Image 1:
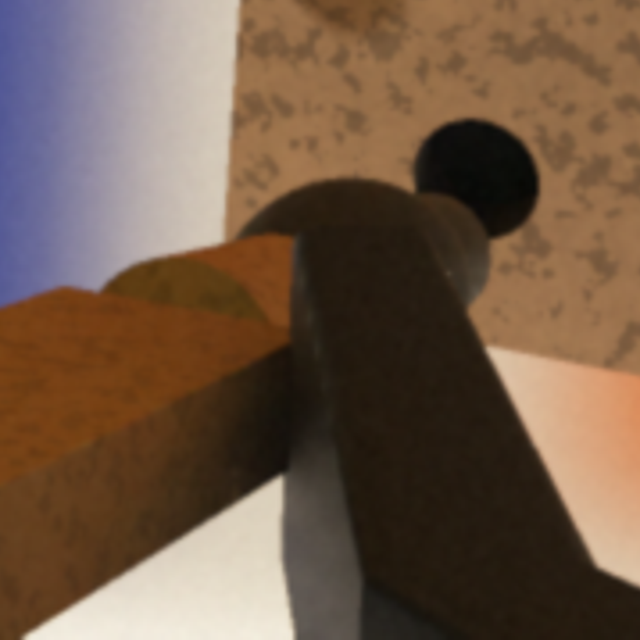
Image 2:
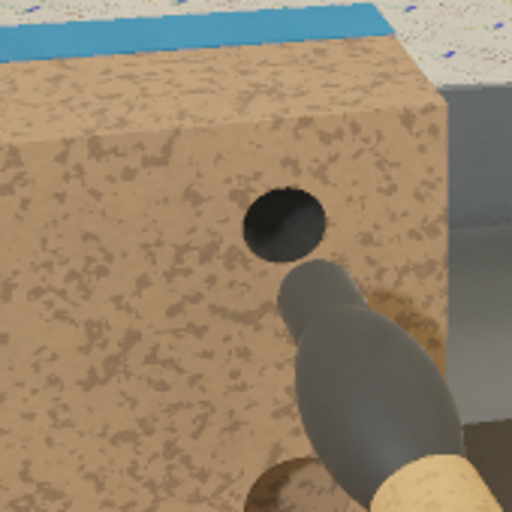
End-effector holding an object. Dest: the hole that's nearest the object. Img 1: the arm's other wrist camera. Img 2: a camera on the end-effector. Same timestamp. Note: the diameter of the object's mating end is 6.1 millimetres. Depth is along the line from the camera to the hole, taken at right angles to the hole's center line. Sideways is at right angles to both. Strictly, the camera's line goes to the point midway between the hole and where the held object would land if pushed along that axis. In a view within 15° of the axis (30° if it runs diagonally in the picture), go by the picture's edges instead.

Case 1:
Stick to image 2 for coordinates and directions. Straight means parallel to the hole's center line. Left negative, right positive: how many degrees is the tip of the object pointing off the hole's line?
-3°
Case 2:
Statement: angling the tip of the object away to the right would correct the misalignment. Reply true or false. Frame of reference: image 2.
true
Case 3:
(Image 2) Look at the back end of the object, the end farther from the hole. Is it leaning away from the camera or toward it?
Away
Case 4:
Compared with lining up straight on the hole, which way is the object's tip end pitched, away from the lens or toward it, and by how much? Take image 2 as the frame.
Toward the lens, 14°
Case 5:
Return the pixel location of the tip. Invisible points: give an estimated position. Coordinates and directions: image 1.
(437, 251)
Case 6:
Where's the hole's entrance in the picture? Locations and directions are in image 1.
(475, 179)
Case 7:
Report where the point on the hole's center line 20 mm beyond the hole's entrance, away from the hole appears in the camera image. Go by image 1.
(400, 324)
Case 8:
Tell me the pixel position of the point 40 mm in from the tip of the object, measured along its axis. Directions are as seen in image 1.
(104, 407)
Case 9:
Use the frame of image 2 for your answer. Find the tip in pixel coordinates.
(311, 285)
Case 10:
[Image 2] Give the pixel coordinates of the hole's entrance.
(284, 225)
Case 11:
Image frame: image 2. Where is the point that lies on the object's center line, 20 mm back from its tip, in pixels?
(408, 467)
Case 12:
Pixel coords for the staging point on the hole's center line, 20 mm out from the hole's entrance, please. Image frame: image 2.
(336, 345)
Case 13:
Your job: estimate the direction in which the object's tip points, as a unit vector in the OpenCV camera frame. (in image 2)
[-0.46, -0.59, 0.66]
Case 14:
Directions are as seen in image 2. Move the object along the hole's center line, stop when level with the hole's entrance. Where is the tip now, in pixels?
(285, 225)
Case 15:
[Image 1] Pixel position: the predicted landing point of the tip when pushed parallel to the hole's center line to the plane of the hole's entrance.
(475, 179)
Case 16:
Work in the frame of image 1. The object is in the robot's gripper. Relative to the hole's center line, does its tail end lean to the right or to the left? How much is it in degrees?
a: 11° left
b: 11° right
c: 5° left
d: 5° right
a
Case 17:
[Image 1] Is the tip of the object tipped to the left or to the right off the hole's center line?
right
